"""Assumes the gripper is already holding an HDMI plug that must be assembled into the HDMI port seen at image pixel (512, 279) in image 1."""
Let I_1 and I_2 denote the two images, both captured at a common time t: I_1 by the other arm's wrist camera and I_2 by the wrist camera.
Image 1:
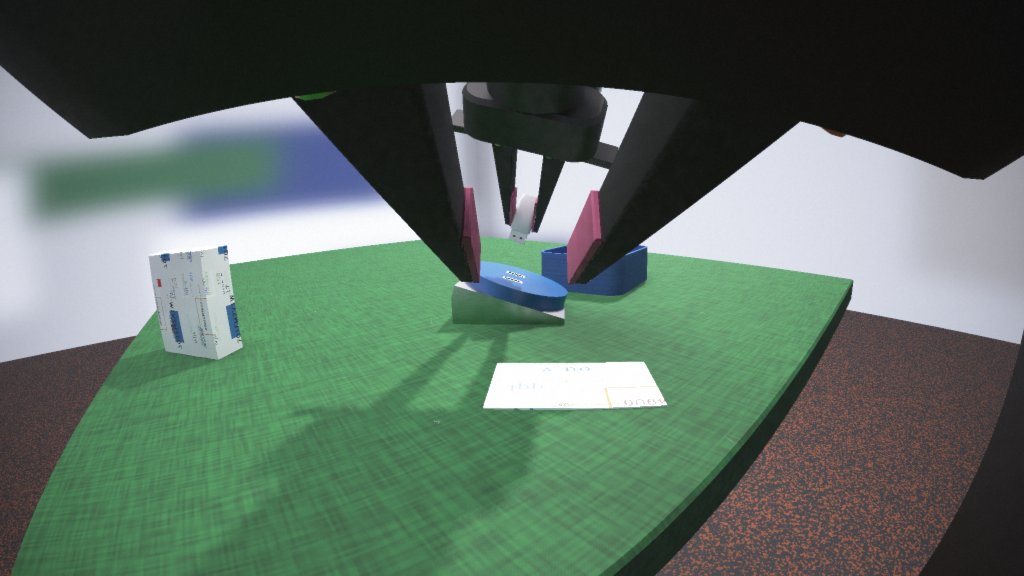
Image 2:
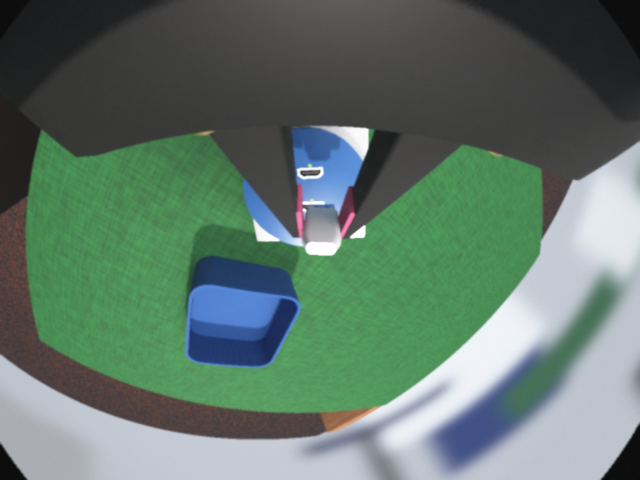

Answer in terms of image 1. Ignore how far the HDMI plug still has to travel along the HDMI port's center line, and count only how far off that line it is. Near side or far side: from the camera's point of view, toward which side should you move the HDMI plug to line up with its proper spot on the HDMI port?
Near side

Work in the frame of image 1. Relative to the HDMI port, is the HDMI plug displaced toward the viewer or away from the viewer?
Away from the viewer

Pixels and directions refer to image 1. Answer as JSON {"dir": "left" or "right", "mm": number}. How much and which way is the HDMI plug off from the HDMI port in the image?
{"dir": "left", "mm": 5.6}

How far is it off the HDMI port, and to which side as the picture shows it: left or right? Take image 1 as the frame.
5.6 mm to the left

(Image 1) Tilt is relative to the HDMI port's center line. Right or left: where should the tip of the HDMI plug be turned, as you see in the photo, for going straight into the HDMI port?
right

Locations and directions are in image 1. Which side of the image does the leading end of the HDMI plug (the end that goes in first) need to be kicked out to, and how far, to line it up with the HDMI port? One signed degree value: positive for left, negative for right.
-2°
